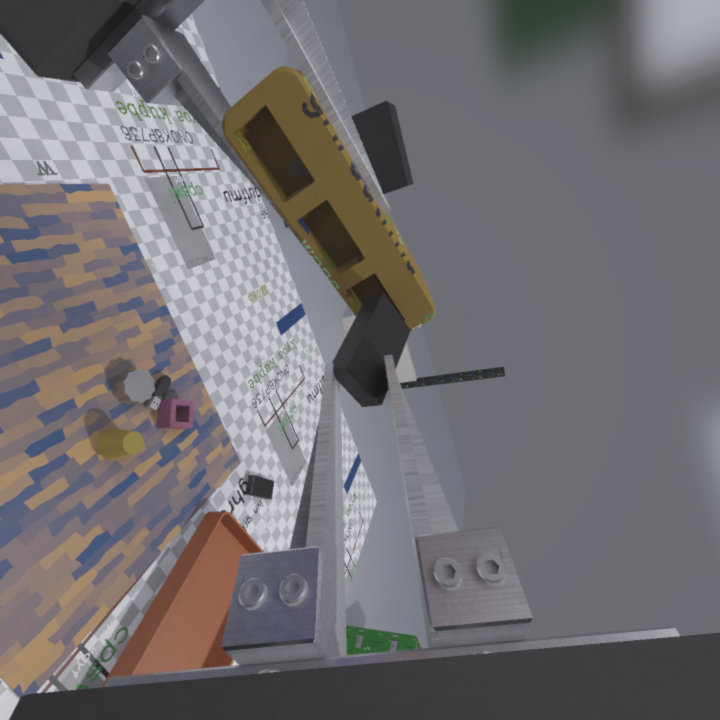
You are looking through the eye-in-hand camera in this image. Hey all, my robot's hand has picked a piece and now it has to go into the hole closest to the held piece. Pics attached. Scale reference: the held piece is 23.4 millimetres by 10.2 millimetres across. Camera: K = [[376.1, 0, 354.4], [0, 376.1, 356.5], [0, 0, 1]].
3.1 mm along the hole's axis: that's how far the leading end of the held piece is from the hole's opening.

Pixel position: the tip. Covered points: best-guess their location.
(389, 313)

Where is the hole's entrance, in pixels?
(376, 305)

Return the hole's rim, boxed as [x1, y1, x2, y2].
[345, 272, 405, 335]

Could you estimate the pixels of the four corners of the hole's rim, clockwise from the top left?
(345, 290), (374, 272), (405, 320), (378, 335)

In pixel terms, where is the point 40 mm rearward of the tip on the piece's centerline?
(358, 380)

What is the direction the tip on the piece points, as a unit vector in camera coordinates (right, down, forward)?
[0.35, -0.73, 0.59]

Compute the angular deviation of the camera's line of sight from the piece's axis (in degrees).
46.0°

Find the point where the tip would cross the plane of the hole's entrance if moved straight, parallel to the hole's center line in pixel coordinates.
(388, 309)

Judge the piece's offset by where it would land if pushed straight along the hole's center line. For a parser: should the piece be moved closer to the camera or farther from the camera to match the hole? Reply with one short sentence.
It should be moved closer to the camera.

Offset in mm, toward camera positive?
-3 mm

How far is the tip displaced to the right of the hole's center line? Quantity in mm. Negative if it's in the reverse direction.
+5

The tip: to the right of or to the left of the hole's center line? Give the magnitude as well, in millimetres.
right, 5 mm

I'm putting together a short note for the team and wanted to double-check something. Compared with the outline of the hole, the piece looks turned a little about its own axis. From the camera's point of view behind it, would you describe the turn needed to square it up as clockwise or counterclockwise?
Clockwise

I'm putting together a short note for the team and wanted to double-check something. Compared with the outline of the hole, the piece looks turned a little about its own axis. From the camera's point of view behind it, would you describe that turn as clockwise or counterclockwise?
Counterclockwise

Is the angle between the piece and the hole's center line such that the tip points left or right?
right

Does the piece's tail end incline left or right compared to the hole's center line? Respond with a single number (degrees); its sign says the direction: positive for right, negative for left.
-24.6

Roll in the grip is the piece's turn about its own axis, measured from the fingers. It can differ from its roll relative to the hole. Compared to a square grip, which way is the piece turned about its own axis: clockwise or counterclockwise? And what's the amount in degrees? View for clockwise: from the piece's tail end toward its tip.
counterclockwise, 29.1°

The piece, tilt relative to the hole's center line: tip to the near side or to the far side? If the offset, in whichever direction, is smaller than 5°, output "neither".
near side

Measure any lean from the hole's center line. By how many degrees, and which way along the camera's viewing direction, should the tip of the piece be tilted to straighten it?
11.1° away from the camera
